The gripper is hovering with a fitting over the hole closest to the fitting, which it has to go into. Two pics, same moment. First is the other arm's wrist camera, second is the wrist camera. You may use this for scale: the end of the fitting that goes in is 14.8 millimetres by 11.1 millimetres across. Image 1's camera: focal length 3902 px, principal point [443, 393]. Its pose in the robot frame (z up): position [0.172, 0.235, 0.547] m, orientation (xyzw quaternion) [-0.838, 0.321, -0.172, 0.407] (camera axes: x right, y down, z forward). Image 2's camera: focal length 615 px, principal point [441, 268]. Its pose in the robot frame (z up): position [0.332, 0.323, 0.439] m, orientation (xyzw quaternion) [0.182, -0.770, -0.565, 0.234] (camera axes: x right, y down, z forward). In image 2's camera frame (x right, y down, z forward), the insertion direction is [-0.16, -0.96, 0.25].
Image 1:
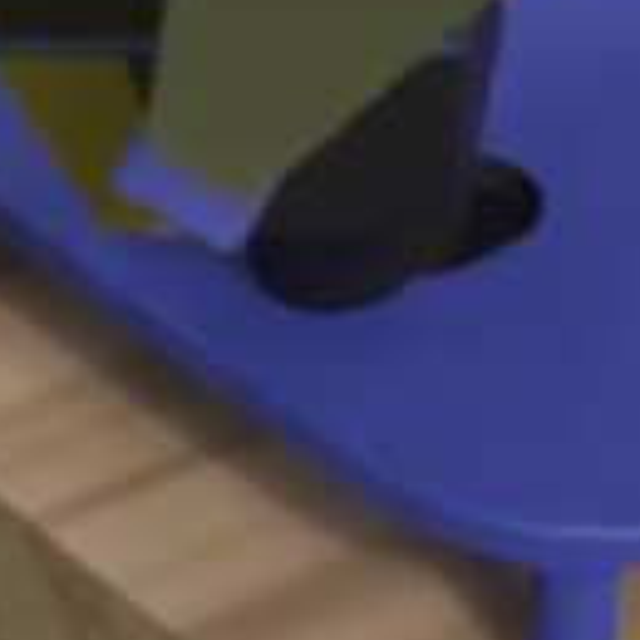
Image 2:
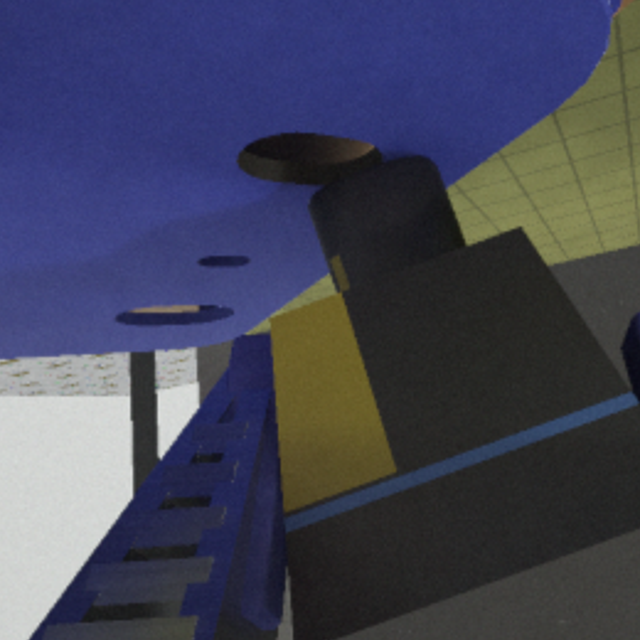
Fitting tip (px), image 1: [346, 230]
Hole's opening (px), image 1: [430, 212]
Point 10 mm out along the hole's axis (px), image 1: [434, 74]
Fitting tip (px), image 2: [371, 183]
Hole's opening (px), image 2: [312, 161]
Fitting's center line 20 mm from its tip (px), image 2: [433, 357]
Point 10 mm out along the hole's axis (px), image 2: [322, 253]
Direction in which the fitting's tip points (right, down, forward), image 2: [-0.34, -0.93, 0.13]
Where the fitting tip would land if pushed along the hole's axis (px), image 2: [369, 169]
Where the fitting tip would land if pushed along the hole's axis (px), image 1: [346, 252]
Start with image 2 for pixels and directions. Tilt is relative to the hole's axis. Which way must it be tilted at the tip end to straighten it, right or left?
right
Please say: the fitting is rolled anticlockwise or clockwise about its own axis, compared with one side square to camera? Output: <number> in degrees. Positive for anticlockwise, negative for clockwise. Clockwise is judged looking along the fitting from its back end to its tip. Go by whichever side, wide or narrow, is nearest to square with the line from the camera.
4
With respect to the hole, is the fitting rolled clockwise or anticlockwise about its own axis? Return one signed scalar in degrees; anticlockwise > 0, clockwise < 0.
38
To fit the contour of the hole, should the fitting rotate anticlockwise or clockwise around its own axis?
Clockwise
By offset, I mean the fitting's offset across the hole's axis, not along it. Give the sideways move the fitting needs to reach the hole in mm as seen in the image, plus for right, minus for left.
-5.9 mm
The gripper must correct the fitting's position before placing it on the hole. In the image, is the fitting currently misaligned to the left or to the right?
To the right
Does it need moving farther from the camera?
No.
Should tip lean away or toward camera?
away
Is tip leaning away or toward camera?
toward
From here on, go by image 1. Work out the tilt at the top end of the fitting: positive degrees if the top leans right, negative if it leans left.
-9°
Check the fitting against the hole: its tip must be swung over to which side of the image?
Left
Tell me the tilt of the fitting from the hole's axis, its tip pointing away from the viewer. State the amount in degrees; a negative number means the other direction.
9
